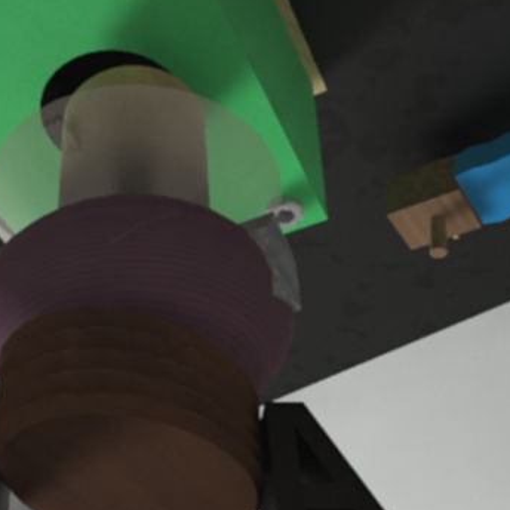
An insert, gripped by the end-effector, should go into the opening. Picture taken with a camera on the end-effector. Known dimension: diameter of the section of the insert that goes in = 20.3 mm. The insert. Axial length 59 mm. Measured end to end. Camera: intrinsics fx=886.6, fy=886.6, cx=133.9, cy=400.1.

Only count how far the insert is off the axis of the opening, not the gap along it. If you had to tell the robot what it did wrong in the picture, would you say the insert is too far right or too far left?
I'd say it's too far right.

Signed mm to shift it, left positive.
3 mm

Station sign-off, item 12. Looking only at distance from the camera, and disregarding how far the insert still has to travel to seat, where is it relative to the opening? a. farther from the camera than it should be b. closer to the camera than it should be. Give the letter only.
b

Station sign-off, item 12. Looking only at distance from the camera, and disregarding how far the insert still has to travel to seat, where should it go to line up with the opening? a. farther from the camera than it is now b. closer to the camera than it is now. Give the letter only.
a

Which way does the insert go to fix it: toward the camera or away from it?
Away from the camera, 2 mm.

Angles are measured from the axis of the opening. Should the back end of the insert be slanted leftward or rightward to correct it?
It should be slanted leftward.
